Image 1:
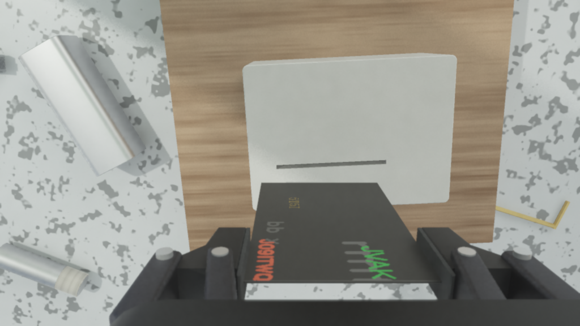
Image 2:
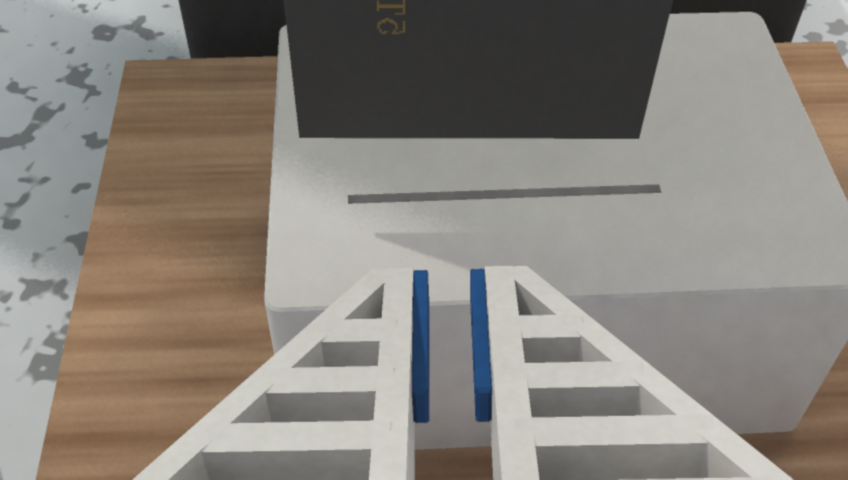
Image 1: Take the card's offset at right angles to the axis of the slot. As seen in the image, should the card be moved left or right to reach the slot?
Right
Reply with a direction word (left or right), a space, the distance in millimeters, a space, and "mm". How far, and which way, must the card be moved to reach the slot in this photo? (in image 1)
right 8.2 mm
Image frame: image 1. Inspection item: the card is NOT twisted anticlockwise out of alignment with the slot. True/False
True
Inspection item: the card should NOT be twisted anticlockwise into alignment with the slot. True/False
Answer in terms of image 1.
False
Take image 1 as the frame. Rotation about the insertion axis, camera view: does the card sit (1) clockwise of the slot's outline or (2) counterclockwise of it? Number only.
1
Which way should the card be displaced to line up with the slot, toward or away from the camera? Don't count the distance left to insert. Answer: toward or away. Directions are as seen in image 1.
toward
